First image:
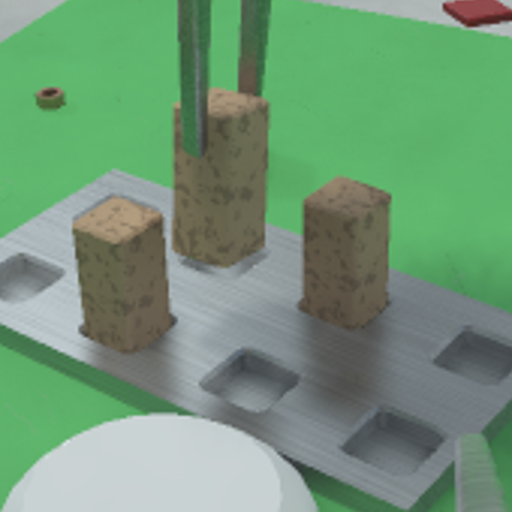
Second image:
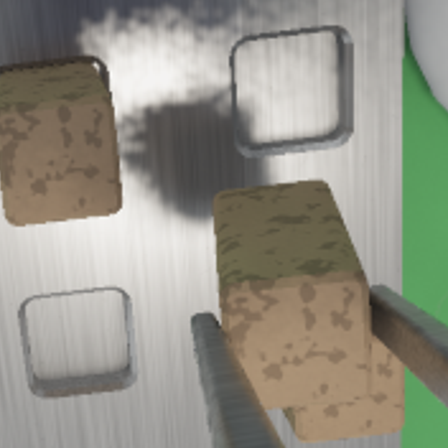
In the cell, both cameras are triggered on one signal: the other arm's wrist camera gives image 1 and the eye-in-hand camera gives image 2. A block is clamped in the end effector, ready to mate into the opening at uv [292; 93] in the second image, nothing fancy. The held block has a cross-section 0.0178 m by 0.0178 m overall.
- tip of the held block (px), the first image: (218, 251)
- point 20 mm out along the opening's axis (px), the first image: (249, 313)
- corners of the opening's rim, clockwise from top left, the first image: (199, 384), (245, 347), (304, 373), (259, 411)
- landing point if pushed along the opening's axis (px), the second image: (241, 195)
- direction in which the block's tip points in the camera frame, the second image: [0.11, -0.42, 0.90]
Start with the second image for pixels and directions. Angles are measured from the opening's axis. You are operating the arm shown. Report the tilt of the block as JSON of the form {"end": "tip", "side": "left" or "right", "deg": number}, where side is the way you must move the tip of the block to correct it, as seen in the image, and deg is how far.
{"end": "tip", "side": "left", "deg": 8}
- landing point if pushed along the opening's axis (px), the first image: (222, 337)
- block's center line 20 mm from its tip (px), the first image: (220, 176)
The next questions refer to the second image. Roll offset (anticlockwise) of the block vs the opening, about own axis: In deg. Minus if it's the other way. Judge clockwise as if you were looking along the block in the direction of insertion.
3
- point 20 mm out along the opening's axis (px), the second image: (322, 112)
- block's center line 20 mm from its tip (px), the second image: (284, 285)
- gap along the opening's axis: 26.9 mm
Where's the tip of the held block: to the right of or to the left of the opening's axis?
left
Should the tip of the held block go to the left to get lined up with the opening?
no
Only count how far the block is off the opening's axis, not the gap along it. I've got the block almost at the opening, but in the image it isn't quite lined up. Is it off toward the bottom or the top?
bottom
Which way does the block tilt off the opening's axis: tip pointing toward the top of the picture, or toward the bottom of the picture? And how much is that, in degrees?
4 deg up
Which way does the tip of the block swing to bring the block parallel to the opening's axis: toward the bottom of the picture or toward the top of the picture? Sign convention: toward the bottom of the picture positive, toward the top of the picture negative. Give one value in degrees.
4
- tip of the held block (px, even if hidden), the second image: (274, 237)
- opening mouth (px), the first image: (252, 378)
